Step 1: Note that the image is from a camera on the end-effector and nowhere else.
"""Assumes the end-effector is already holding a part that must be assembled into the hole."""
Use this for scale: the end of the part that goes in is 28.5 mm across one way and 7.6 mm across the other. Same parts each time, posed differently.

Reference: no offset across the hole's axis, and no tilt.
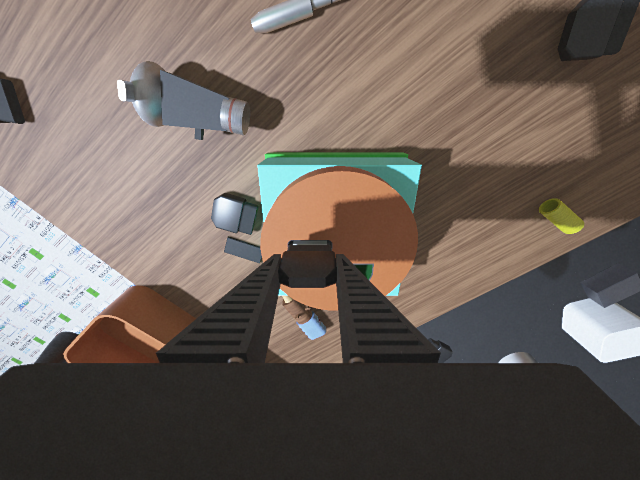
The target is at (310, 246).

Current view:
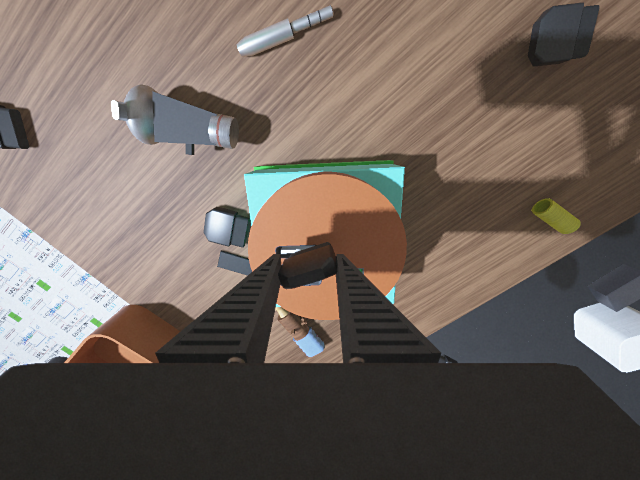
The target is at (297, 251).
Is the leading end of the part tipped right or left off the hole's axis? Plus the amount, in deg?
2° right
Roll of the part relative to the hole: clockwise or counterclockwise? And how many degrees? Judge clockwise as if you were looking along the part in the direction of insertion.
17° counterclockwise
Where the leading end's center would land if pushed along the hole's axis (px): (311, 251)
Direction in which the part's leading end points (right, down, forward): [0.04, -0.32, 0.95]
